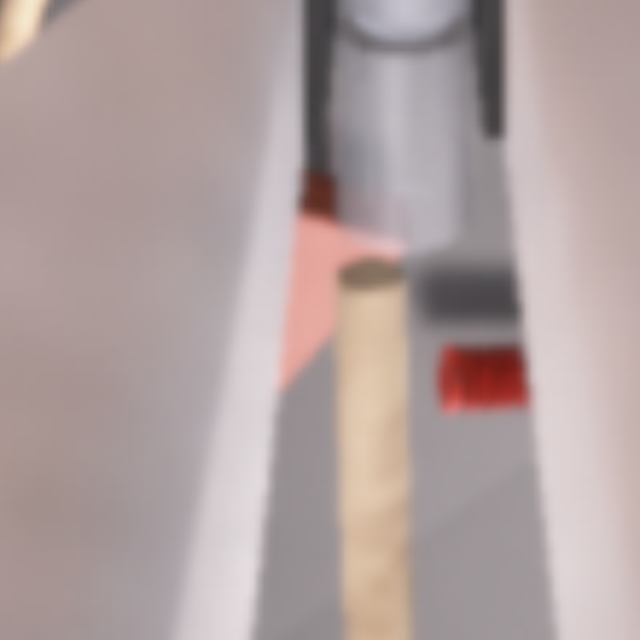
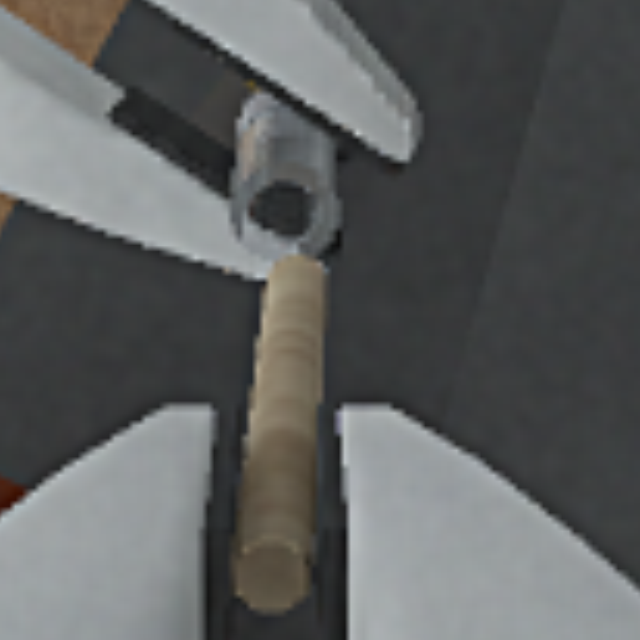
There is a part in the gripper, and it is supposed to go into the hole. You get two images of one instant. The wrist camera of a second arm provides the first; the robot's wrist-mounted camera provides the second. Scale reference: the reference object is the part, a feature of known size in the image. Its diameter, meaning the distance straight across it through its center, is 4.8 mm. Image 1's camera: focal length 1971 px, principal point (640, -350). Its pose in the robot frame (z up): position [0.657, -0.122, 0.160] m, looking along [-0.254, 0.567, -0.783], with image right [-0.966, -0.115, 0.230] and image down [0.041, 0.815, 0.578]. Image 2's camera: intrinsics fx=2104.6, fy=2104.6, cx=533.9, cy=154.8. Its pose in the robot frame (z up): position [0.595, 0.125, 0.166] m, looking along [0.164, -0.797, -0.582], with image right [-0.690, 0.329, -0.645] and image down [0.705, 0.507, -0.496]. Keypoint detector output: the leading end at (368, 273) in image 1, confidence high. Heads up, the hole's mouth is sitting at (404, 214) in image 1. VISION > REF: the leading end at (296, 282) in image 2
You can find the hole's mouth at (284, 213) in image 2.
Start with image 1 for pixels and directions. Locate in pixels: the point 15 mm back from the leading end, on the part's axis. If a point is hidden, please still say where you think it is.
(374, 465)
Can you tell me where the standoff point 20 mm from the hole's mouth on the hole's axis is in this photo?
(404, 471)
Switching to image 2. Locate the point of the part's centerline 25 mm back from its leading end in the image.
(286, 404)
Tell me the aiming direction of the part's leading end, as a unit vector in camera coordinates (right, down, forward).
[-0.08, -0.28, 0.96]
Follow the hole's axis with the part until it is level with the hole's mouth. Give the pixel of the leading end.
(297, 254)
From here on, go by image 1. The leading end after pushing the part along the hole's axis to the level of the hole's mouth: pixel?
(368, 192)
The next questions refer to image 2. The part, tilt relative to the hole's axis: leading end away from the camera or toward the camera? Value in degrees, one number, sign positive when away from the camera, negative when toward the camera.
2
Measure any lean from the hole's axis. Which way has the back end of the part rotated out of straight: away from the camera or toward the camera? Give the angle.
Toward the camera, 2°
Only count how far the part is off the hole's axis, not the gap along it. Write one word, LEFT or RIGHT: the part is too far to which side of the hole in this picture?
RIGHT
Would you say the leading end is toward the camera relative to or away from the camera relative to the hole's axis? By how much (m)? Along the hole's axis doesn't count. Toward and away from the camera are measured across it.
0.004 m away
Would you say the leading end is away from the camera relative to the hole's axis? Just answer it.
yes
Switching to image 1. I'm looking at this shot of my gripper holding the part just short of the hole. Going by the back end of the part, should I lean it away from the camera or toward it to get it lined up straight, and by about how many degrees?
Away from the camera, 2°
